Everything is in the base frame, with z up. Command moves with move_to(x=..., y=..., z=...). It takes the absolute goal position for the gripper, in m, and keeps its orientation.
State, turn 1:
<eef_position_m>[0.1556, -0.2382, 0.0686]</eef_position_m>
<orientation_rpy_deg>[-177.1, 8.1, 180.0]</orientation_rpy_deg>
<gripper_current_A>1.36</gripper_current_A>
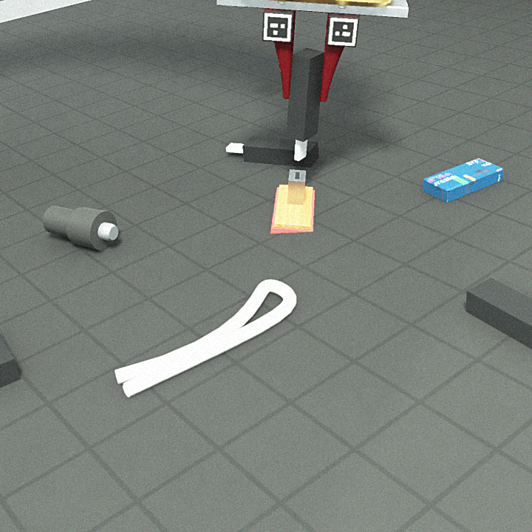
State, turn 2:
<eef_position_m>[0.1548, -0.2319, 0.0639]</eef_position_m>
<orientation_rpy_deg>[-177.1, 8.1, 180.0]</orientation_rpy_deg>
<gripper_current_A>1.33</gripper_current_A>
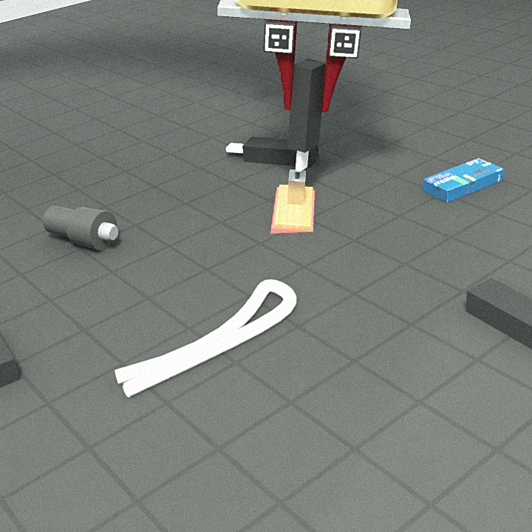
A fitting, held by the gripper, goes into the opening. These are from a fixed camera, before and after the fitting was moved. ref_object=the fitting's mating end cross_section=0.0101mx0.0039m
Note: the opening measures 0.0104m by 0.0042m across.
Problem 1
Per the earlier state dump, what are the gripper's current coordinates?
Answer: [0.1548, -0.2319, 0.0639]
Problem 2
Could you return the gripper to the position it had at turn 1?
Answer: move_to(x=0.1556, y=-0.2382, z=0.0686)
